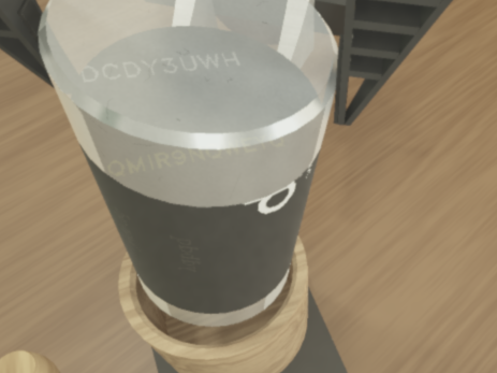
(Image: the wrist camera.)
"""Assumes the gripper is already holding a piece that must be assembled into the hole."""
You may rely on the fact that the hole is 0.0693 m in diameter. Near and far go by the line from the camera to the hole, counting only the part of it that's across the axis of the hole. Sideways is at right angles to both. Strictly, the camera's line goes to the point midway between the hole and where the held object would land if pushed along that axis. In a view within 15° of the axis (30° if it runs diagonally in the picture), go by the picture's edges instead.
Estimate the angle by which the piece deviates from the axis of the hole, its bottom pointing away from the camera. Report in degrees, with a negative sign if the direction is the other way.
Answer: +5
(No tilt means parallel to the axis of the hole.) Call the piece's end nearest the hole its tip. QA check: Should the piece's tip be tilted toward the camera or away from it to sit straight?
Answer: The tip should be tilted 5° toward the camera.
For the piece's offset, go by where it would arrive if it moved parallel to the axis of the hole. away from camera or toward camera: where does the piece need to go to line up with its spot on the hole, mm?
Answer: toward camera, 2 mm
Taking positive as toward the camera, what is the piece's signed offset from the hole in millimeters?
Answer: -2 mm
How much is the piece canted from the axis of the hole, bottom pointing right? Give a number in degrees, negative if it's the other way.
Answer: -8
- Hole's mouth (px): (215, 269)
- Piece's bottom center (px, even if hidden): (216, 258)
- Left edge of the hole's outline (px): (136, 298)
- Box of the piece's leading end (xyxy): [143, 202, 284, 323]
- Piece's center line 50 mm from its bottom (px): (212, 190)
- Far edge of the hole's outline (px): (192, 210)
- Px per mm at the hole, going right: 2.3
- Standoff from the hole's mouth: 5 mm
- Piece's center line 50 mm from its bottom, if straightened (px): (188, 186)
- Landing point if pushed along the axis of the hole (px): (218, 263)
